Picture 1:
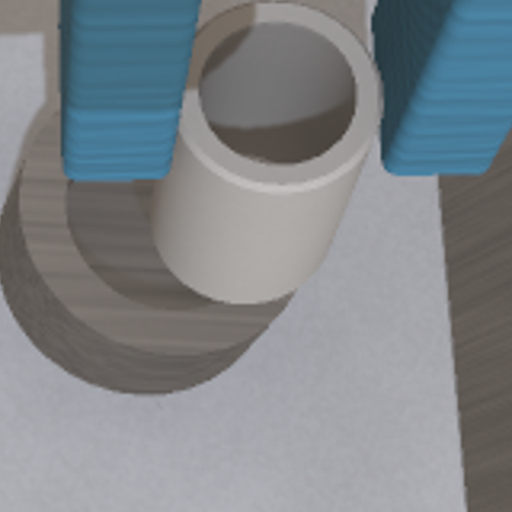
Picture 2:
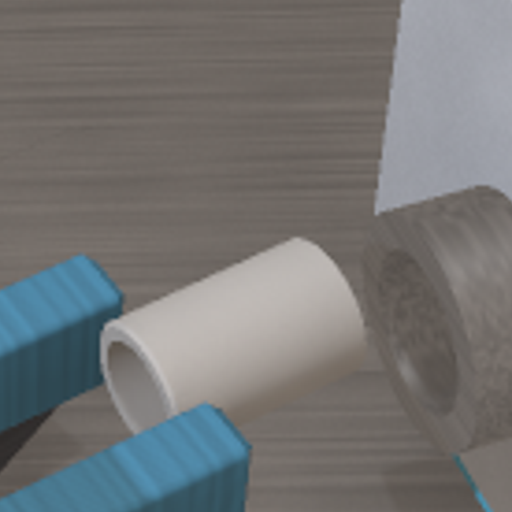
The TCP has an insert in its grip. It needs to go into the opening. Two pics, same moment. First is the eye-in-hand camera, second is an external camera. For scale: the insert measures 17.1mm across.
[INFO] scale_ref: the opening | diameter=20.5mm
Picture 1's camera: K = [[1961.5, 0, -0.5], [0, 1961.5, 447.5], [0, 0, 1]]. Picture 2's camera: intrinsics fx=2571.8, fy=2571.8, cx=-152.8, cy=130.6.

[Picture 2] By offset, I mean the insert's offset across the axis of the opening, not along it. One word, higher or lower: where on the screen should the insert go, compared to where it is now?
lower
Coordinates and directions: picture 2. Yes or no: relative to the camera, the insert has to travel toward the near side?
No
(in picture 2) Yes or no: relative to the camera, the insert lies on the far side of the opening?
No
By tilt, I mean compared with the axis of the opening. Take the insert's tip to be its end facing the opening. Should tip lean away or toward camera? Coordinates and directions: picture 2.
toward
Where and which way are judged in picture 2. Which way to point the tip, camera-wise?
Toward the camera.
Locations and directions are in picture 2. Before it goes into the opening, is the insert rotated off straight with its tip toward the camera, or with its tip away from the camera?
It's rotated with its tip away from the camera.
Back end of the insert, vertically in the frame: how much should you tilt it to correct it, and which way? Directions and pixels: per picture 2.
9°, up
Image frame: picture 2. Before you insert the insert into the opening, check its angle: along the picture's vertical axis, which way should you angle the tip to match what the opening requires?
Down
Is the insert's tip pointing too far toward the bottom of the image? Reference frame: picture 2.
No
